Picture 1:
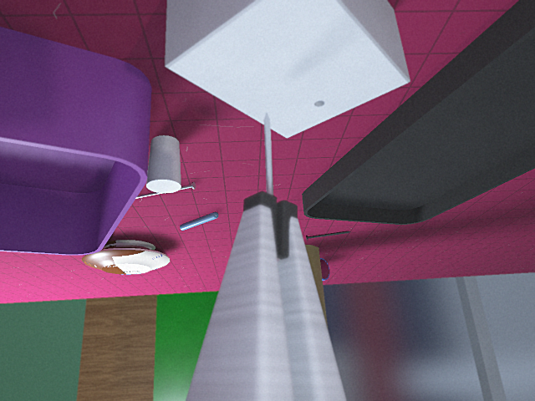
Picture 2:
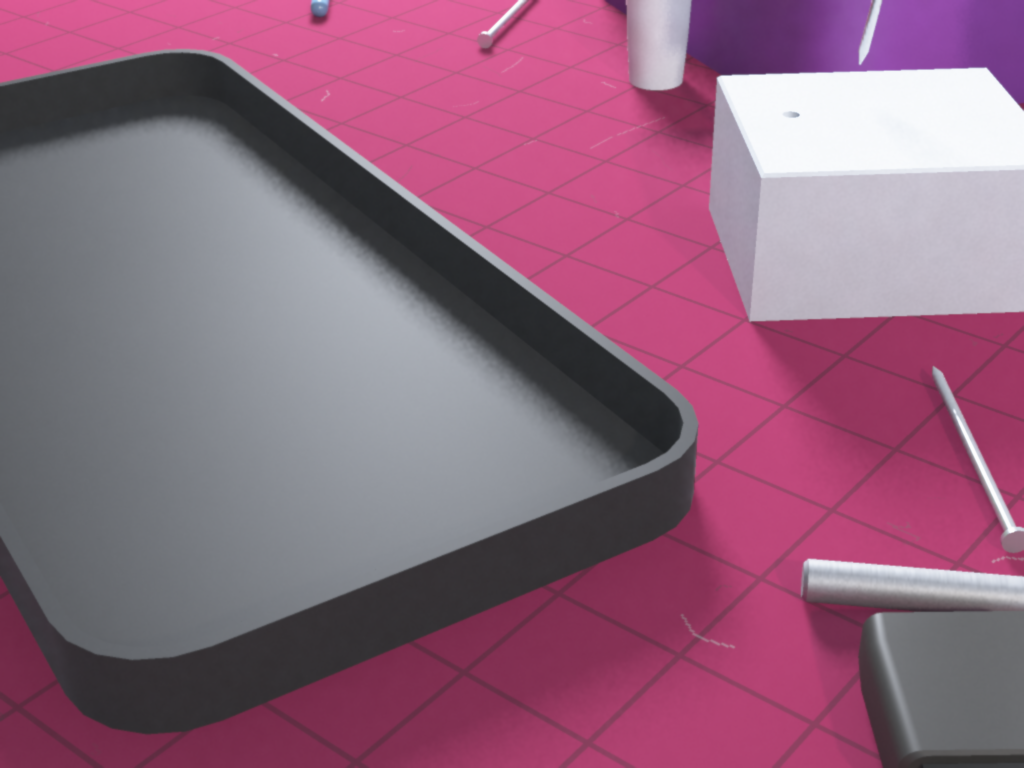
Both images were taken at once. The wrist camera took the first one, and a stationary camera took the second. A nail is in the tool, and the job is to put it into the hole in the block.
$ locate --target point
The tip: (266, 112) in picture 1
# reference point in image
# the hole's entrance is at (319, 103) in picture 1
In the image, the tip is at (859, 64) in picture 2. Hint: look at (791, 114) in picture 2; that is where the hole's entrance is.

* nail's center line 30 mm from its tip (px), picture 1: (269, 188)
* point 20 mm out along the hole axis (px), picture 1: (326, 153)
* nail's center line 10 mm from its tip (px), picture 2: (871, 20)
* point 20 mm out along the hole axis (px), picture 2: (799, 22)
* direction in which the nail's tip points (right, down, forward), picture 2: [-0.12, 0.80, 0.58]
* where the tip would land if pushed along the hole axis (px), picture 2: (856, 92)
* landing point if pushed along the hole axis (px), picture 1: (265, 97)

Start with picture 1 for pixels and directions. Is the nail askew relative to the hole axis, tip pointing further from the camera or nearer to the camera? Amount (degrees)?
further, 8.1 degrees

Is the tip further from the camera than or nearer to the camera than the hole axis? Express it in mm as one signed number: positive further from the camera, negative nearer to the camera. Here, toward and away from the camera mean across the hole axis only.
-8

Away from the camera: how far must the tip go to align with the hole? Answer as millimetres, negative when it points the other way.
8

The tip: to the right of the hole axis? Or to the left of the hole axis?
left

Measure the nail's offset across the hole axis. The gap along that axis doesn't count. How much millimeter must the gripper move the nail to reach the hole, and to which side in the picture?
19 mm to the right

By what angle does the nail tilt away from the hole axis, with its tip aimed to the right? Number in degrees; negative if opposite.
0.8
